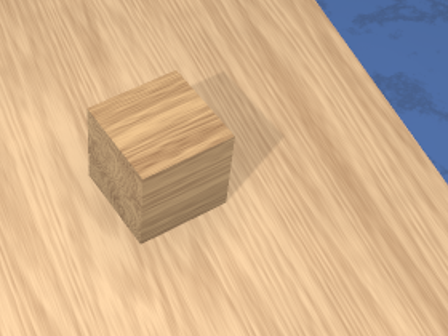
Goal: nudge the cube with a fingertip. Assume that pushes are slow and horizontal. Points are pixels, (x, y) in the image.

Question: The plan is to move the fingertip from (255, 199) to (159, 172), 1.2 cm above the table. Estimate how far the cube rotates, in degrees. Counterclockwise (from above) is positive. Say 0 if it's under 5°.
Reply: 16
